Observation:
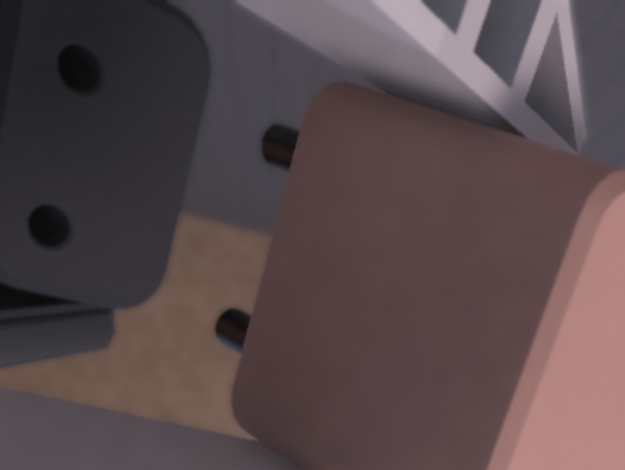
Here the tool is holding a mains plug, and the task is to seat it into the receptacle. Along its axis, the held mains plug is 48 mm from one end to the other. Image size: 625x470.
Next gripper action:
It's lined up and straight, so push it straight in.
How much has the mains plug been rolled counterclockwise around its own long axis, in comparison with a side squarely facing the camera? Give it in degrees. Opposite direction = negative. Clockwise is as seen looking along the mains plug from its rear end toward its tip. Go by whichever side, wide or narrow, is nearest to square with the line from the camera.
6
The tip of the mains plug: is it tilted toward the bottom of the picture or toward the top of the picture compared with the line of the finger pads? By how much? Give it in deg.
0°
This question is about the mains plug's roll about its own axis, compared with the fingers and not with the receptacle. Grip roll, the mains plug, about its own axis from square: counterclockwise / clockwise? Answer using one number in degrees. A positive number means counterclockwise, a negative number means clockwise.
2
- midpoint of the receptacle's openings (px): [65, 149]
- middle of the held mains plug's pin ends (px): [252, 238]
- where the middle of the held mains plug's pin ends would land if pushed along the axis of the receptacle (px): [66, 149]
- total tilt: 0°
